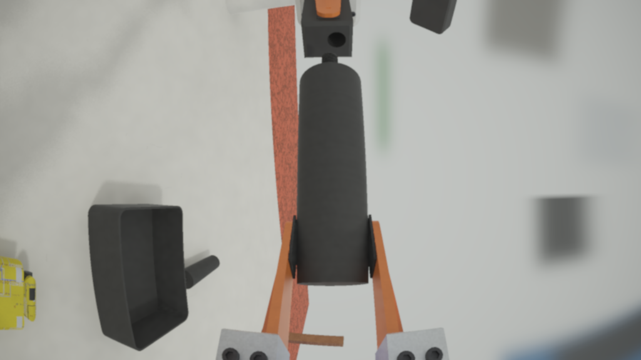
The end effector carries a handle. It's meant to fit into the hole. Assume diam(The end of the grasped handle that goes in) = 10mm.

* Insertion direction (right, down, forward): [0.01, -0.86, 0.50]

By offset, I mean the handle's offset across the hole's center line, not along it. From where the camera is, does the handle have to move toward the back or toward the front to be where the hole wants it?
front
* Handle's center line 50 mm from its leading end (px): (331, 123)
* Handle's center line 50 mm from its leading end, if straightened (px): (330, 117)
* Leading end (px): (329, 57)
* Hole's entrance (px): (336, 39)

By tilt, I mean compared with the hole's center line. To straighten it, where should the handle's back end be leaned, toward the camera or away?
It should be leaned toward the camera.

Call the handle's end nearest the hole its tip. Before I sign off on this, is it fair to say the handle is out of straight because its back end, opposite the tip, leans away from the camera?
Yes

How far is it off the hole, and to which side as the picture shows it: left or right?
4.7 mm to the left

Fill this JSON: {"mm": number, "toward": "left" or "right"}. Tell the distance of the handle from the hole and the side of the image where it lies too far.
{"mm": 4.7, "toward": "left"}
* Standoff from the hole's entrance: 11.6 mm
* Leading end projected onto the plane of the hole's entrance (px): (329, 47)
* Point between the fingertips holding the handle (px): (332, 226)
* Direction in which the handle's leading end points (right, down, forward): [0.01, -0.91, 0.42]
